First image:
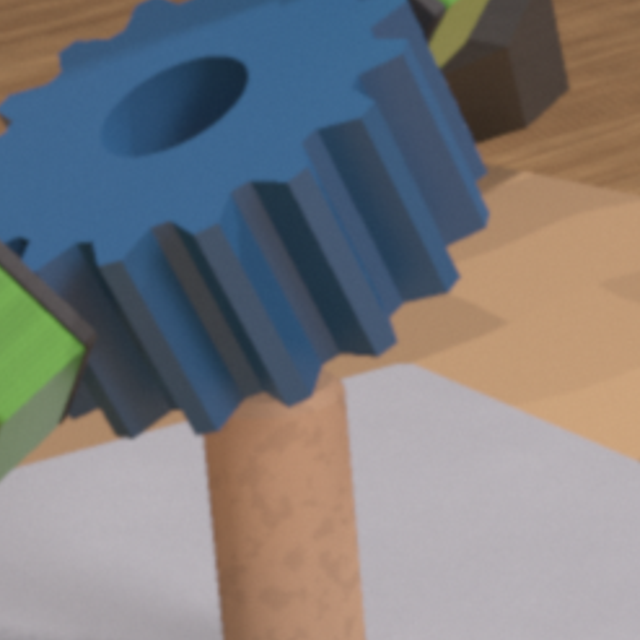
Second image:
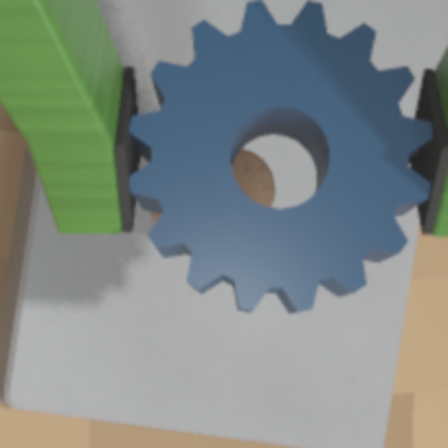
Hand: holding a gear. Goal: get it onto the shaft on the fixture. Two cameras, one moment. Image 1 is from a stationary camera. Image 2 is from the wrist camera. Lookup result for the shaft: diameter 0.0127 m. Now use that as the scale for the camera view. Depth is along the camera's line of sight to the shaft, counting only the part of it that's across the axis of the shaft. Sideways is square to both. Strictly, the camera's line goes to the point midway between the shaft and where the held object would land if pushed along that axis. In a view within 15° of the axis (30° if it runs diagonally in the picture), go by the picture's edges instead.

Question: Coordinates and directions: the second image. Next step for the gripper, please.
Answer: Tilt the gear's back end 8° toward the bottom of the picture and 24° further from the camera, pivoting on its leading end. Then push it straight on.
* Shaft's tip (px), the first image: (271, 382)
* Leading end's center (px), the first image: (262, 271)
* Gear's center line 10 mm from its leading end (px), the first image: (214, 180)
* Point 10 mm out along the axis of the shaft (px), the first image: (261, 271)
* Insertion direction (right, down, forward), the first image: [0.09, 0.96, 0.28]
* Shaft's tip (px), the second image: (244, 187)
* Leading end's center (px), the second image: (273, 179)
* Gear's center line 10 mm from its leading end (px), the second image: (276, 168)
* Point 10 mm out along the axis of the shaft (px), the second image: (273, 178)
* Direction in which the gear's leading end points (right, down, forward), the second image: [0.01, -0.09, 1.00]
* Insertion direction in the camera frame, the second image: [-0.41, -0.09, 0.91]
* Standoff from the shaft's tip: 10.1 mm
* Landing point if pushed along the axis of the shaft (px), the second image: (244, 188)
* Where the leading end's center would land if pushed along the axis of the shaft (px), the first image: (272, 383)
